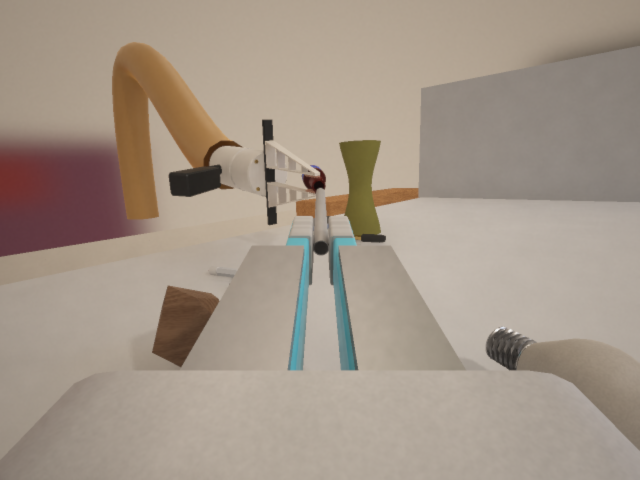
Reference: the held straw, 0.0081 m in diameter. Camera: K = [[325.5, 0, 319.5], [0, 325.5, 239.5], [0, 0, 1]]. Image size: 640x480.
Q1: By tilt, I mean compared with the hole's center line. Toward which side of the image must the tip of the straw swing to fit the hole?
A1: Left

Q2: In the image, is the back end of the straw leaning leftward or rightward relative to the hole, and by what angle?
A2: Leftward, 6°
